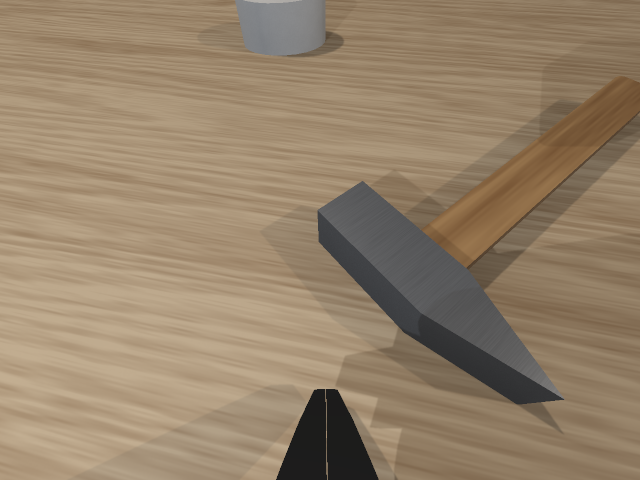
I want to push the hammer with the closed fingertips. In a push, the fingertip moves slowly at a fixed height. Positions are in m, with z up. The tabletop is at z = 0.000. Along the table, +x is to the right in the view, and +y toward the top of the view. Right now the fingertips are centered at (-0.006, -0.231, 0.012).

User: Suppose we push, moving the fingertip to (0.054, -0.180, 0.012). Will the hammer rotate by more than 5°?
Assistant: Yes

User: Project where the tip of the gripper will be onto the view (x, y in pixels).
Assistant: (455, 270)

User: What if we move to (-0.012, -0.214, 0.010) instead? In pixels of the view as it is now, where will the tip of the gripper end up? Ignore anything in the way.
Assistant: (309, 349)

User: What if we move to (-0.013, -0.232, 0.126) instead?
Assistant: (138, 218)

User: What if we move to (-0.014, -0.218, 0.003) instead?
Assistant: (305, 363)
